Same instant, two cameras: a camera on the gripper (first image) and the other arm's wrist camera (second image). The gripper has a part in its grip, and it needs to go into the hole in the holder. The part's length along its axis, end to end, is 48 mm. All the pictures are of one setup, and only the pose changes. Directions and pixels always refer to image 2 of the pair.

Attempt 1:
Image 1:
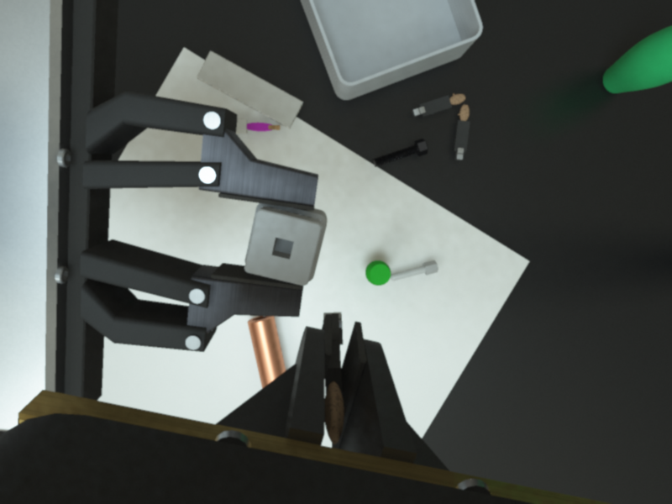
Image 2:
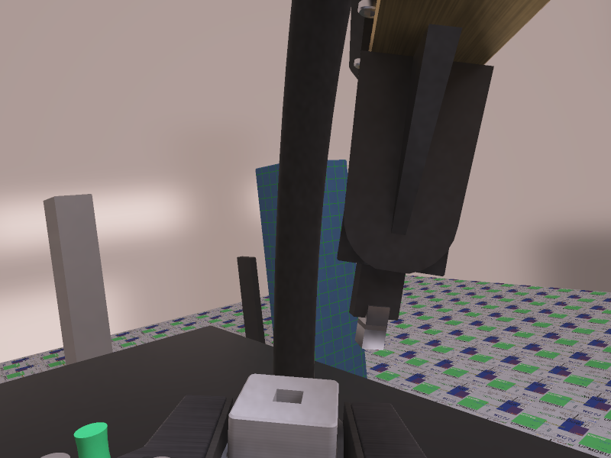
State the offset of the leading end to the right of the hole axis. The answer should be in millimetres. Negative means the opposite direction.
16.4

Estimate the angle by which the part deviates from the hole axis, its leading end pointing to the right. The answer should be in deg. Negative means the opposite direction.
-5

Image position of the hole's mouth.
[288, 396]

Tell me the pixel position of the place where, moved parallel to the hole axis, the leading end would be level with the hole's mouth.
[367, 365]

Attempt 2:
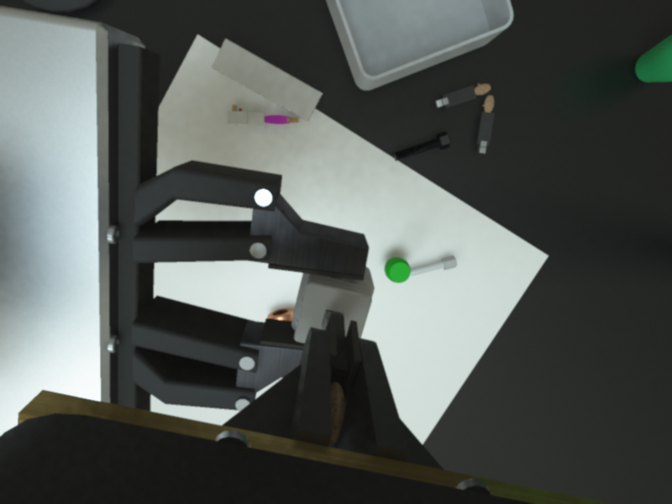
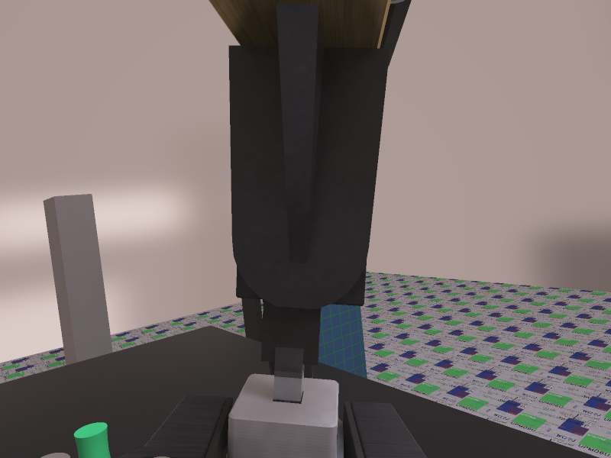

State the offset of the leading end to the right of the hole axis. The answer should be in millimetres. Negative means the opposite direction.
0.0

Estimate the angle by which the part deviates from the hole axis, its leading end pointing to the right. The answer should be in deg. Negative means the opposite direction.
0

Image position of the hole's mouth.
[288, 396]

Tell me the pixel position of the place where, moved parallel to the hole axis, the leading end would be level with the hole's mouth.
[288, 396]

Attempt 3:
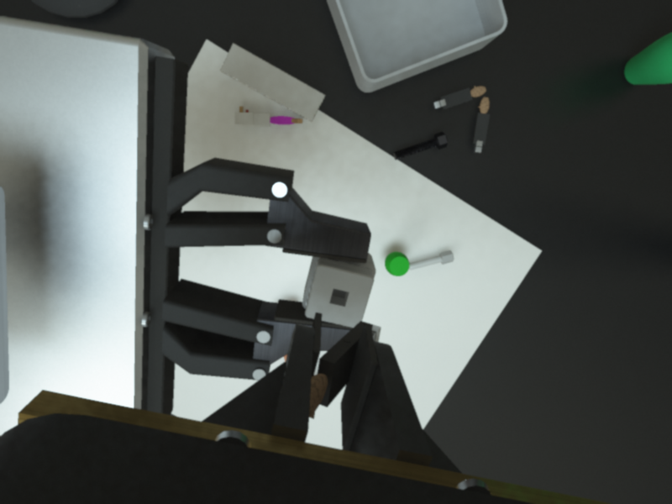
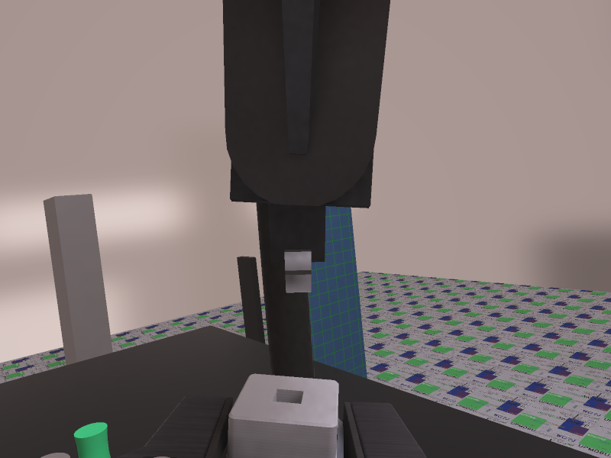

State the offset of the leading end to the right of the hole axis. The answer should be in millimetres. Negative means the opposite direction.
1.0

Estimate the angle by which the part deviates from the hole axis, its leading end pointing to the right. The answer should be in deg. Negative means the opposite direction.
3

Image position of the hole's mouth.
[288, 396]

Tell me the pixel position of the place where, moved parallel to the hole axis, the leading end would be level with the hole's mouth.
[294, 376]

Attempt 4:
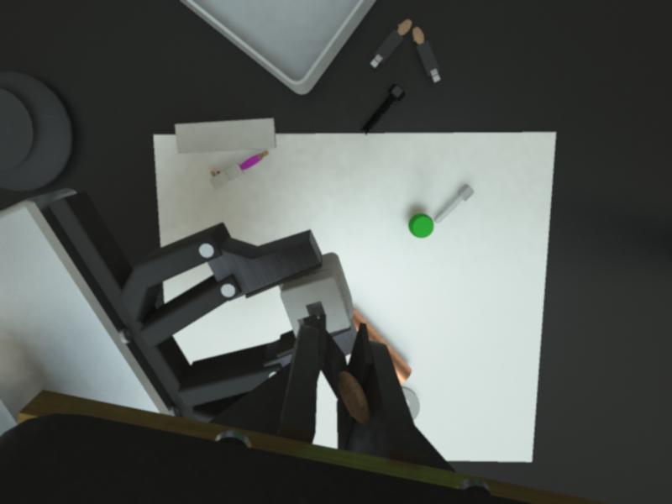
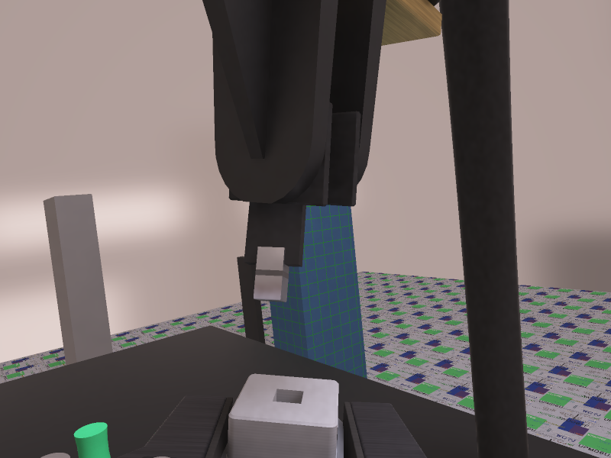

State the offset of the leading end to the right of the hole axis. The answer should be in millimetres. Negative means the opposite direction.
-4.3

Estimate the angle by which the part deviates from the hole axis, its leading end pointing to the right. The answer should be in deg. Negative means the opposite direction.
-2

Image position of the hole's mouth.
[288, 396]

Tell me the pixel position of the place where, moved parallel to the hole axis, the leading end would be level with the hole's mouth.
[266, 395]
